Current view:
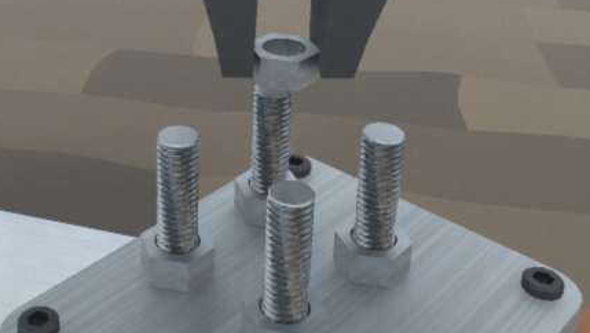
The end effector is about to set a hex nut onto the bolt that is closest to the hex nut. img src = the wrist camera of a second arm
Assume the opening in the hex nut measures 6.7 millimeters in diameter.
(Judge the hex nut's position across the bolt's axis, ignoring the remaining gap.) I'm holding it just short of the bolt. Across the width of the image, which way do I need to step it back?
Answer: To the left.
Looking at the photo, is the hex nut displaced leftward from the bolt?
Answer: No
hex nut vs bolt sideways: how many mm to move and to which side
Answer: 1.3 mm, left
